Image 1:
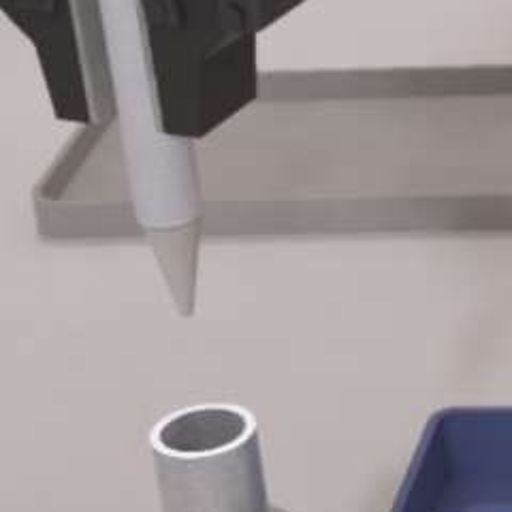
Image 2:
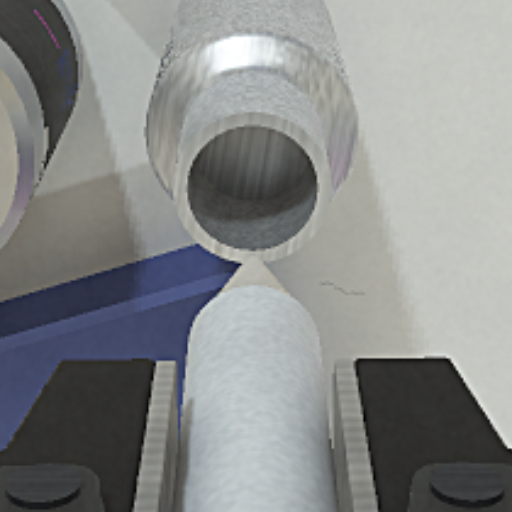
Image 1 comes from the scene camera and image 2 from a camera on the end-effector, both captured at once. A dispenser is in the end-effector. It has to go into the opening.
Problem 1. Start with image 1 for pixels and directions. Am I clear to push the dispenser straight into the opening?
Yes. It's lined up and straight, so guide it straight in.
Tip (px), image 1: (187, 314)
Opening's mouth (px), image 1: (203, 430)
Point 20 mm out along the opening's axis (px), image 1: (187, 335)
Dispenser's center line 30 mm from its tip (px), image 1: (162, 166)
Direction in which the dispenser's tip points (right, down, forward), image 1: [0.07, 0.91, 0.41]
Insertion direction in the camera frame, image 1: [0.07, 0.91, 0.41]
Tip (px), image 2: (253, 266)
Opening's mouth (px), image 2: (252, 188)
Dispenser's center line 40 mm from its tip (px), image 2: (254, 448)
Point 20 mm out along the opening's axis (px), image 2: (252, 245)
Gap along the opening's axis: 24 mm
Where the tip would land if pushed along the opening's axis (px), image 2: (252, 195)
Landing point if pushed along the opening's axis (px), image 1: (205, 427)
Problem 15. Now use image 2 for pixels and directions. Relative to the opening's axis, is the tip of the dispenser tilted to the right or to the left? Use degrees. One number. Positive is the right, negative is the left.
0
